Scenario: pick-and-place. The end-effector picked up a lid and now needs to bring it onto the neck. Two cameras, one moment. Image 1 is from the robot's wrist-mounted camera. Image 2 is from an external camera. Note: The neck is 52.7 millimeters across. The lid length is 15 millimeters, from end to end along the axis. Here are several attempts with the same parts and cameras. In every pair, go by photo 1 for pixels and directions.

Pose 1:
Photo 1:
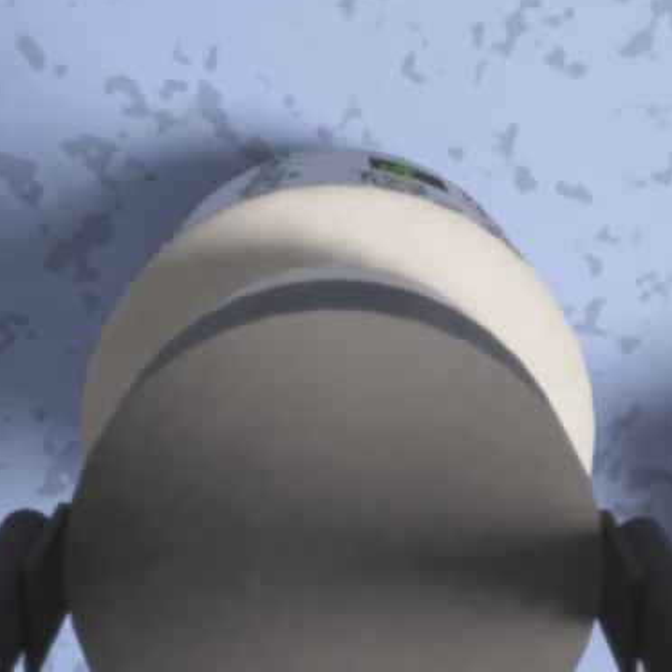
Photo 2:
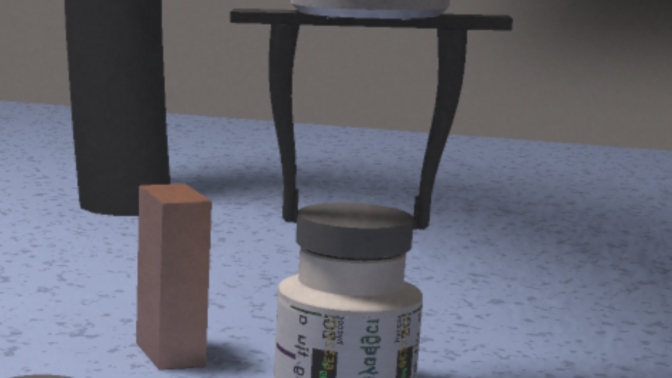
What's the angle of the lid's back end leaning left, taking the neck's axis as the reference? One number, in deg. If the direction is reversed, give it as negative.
0
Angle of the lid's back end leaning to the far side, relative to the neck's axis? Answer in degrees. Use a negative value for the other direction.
0
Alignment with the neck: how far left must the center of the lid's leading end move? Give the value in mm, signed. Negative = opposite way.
0.0
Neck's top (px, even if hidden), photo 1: (336, 506)
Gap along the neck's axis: 2.1 mm

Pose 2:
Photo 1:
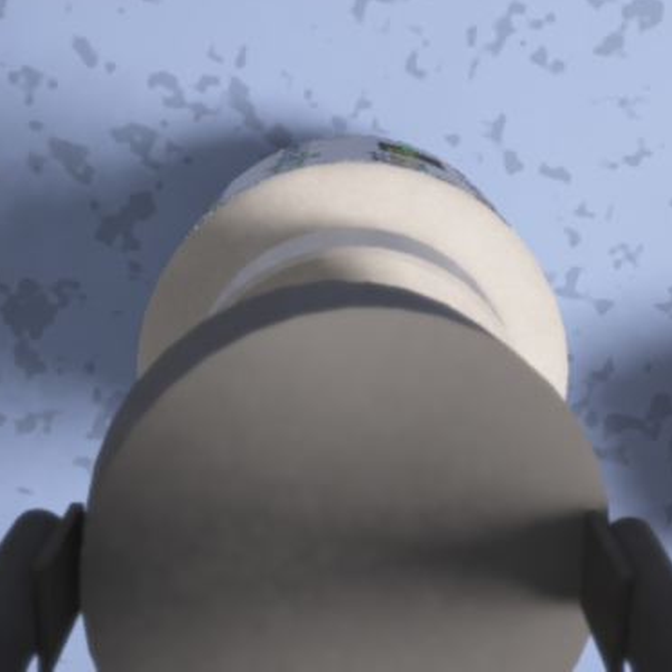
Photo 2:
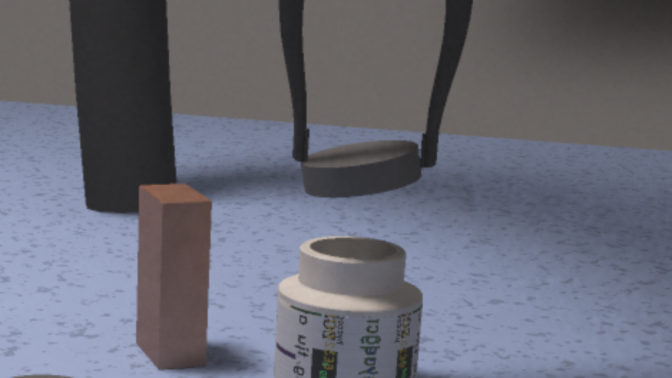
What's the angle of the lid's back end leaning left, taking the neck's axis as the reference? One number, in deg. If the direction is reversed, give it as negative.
-11
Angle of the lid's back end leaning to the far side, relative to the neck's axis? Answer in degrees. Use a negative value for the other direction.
-1
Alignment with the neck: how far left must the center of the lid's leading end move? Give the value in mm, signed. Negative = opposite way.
-2.6
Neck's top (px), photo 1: (353, 421)
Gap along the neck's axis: 33.4 mm

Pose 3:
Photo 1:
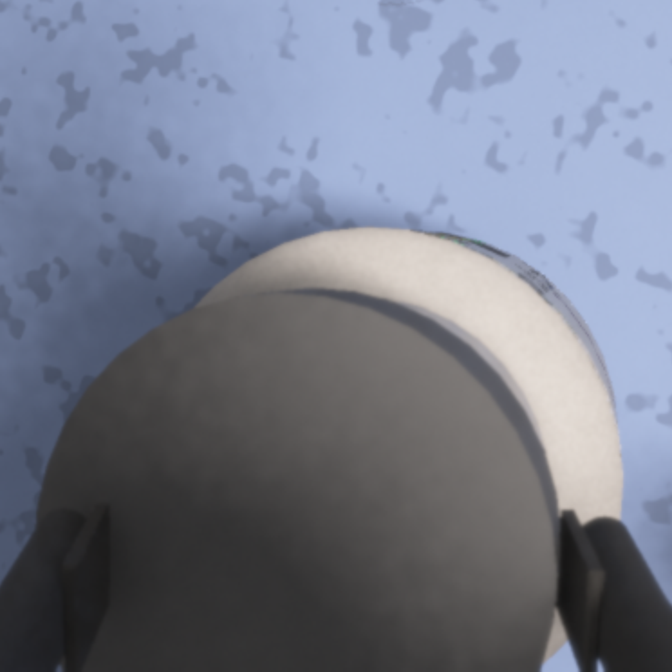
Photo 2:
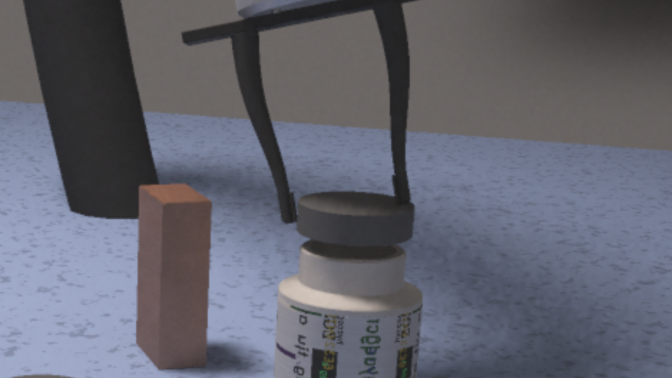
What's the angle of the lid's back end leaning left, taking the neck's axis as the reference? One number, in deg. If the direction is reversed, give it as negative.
0
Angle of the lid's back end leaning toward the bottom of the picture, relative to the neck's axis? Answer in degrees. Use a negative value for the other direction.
0
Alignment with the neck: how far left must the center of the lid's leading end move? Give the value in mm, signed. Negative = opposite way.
0.0
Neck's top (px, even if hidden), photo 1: (333, 510)
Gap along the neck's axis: 8.1 mm

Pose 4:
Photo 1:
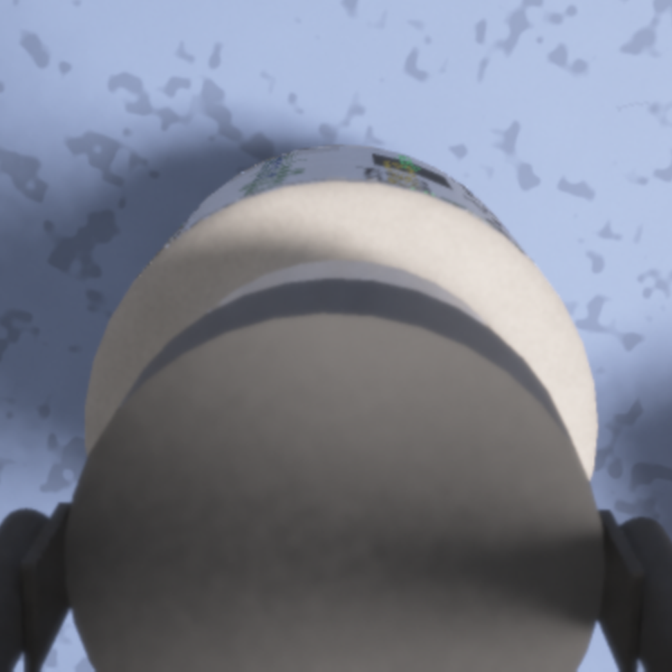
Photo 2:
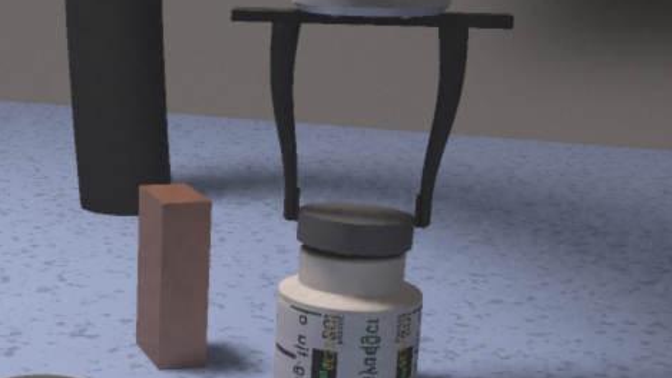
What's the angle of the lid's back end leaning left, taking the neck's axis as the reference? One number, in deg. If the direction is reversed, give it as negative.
2
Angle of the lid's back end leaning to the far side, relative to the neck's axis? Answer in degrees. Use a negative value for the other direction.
2
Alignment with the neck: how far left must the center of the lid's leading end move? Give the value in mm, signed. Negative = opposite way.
-0.2
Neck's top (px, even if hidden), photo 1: (341, 500)
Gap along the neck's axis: 2.9 mm
